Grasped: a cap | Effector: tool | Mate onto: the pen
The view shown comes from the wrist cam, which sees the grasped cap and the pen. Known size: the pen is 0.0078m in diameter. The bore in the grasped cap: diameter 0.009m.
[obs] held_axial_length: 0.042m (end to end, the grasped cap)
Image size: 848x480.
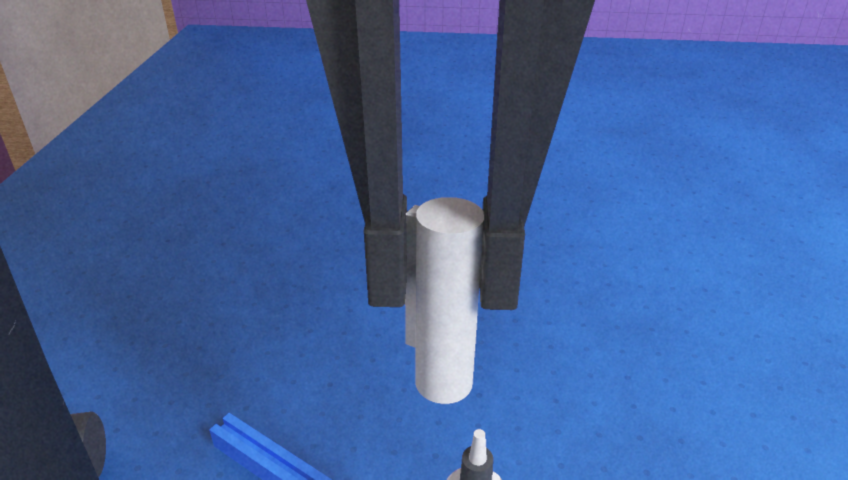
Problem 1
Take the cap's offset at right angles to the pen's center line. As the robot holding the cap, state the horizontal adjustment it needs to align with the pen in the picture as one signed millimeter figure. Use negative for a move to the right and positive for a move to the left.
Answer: -8 mm
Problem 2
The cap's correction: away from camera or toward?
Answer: Toward the camera.
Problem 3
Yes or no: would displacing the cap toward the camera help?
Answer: Yes
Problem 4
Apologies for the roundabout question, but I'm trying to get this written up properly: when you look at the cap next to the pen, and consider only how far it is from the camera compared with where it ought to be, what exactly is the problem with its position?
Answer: It's too far from the camera
